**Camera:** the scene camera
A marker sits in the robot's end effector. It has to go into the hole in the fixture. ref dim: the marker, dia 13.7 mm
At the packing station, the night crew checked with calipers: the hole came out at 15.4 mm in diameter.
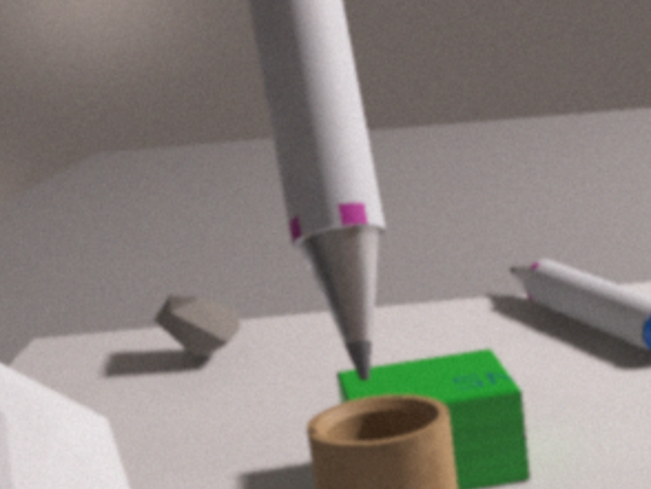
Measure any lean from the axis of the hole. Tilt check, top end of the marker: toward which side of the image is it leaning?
Left
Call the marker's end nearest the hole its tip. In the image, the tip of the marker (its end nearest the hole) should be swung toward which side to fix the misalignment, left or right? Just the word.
left
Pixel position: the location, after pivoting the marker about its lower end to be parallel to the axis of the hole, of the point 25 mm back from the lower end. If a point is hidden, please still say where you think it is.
x=342, y=210
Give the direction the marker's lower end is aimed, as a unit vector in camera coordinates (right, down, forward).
[0.19, 0.97, -0.13]
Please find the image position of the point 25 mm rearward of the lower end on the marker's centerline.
x=334, y=214
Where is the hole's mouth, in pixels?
x=377, y=418
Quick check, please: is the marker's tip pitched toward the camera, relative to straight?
Yes
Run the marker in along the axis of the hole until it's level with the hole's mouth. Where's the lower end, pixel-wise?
x=370, y=420
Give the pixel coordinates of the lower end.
x=364, y=379
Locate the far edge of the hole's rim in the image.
x=375, y=402
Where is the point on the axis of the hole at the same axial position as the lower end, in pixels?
x=372, y=377
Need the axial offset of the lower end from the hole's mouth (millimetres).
6.4 mm
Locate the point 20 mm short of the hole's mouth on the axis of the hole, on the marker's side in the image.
x=360, y=287
